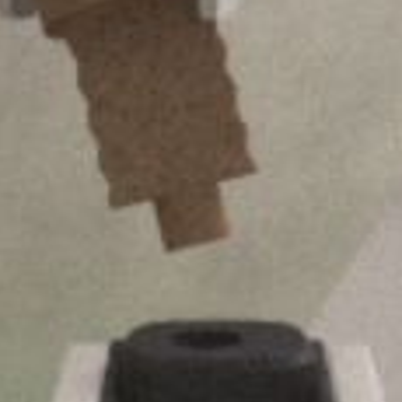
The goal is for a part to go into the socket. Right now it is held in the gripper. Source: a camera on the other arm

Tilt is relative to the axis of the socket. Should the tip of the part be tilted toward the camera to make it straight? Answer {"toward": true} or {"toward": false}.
{"toward": false}
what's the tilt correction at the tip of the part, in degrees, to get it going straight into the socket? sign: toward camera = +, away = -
-10°
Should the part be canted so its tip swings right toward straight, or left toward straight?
Left
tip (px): [198, 244]
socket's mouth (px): [205, 339]
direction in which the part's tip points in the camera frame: [0.25, 0.97, 0.03]
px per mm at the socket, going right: 8.6
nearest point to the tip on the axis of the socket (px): [204, 241]
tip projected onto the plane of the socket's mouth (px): [199, 343]
